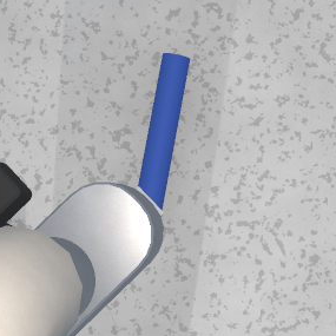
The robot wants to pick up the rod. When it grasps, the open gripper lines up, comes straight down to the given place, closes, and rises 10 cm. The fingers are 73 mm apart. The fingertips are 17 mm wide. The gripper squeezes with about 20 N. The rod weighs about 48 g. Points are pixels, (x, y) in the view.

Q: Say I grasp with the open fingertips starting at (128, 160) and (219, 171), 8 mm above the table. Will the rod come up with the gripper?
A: Yes.
